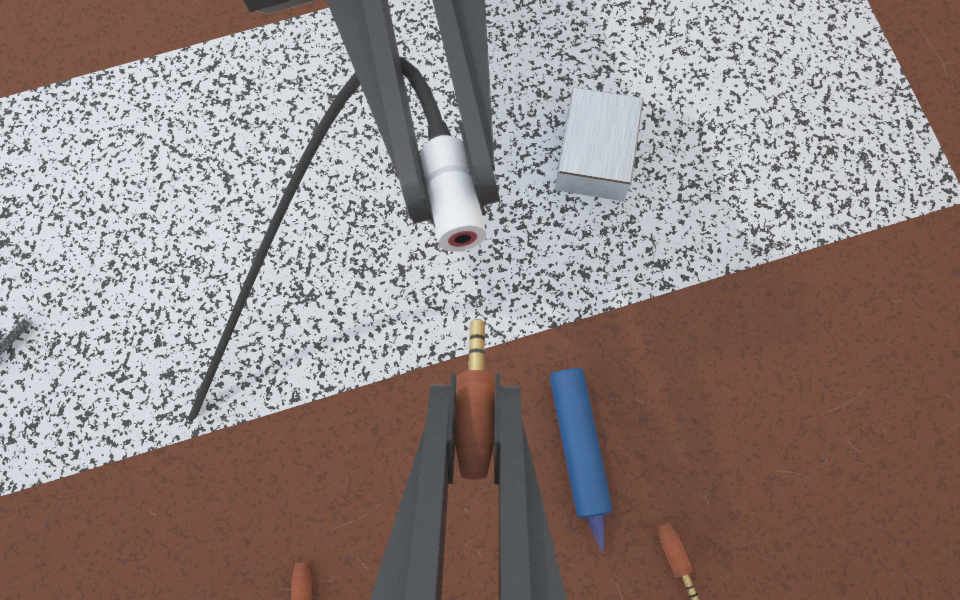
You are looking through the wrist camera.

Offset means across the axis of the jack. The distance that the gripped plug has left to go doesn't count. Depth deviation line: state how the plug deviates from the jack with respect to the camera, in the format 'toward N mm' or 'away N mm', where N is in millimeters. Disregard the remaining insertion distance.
away 7.7 mm

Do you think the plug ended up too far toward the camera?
No

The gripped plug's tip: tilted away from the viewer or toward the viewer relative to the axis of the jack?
away

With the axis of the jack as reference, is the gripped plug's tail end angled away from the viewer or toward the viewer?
toward

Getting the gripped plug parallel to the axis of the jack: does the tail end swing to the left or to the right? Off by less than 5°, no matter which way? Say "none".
right

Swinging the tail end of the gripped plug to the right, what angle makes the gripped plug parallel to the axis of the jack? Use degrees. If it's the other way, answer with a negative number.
12
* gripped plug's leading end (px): [477, 321]
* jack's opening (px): [462, 238]
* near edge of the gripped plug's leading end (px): [477, 318]
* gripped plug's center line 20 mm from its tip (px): [475, 403]
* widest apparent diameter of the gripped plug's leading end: 11 px
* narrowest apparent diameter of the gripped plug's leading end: 5 px
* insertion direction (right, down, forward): [-0.20, -0.89, 0.41]
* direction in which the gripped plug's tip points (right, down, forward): [0.02, -0.87, 0.49]
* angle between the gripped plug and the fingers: 20°
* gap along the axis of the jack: 17.7 mm
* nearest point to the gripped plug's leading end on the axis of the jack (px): [478, 307]
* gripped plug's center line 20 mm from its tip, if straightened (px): [495, 403]
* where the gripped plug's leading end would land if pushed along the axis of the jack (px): [462, 255]
